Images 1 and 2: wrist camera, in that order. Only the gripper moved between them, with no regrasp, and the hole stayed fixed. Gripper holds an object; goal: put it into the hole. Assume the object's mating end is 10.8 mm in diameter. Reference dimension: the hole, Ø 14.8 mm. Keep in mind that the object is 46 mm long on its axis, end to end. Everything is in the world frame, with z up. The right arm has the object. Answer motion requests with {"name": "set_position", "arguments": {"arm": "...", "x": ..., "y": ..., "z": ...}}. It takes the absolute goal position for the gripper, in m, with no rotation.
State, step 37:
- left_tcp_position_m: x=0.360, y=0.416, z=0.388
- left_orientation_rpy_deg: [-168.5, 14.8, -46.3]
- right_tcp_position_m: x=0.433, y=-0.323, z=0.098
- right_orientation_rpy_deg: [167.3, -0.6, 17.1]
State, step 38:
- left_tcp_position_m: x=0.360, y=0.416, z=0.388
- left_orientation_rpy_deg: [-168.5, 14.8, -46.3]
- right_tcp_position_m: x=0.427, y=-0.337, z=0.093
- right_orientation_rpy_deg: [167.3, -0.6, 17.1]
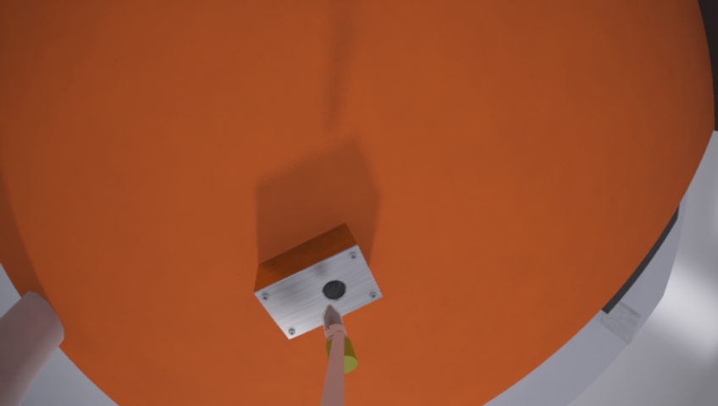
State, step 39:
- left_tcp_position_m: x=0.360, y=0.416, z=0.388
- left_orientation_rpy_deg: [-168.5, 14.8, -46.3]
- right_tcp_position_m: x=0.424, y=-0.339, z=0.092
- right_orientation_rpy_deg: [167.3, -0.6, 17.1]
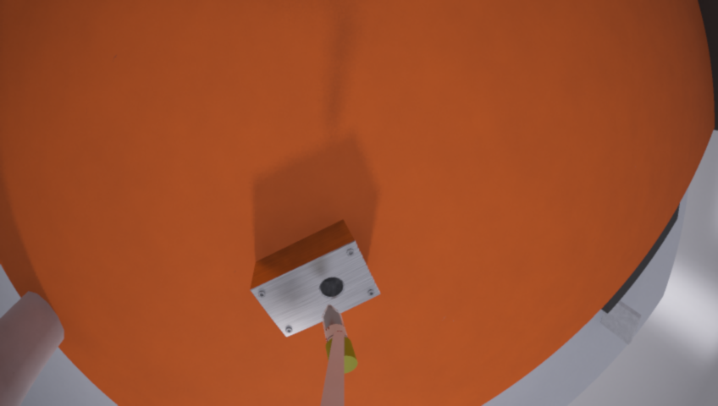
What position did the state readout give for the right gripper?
x=0.424, y=-0.339, z=0.092
